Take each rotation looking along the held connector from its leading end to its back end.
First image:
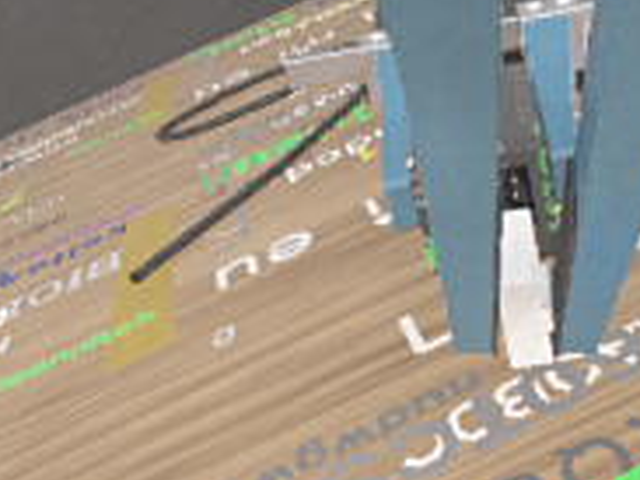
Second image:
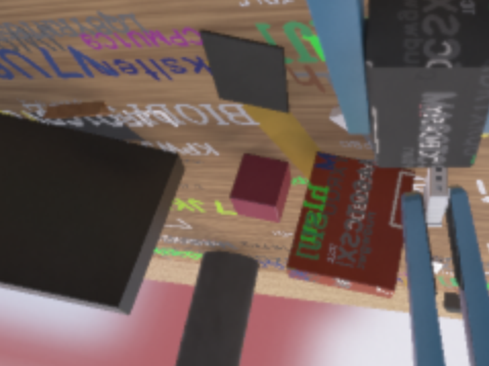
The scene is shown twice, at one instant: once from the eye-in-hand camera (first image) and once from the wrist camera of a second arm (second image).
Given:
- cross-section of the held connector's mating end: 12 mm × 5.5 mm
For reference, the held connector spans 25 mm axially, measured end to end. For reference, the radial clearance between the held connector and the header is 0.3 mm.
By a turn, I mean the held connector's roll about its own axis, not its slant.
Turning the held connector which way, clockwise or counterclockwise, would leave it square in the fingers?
counterclockwise
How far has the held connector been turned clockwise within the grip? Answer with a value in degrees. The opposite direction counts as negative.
11.1
